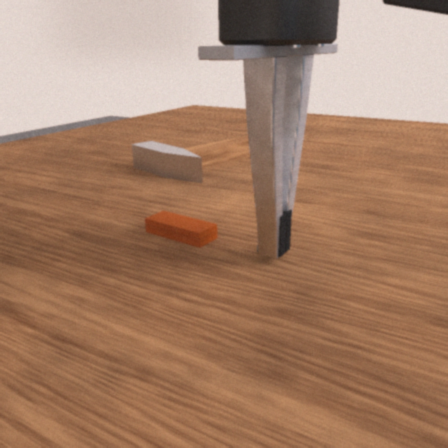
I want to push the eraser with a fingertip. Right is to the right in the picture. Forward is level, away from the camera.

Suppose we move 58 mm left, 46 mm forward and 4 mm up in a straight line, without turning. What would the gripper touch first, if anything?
The eraser
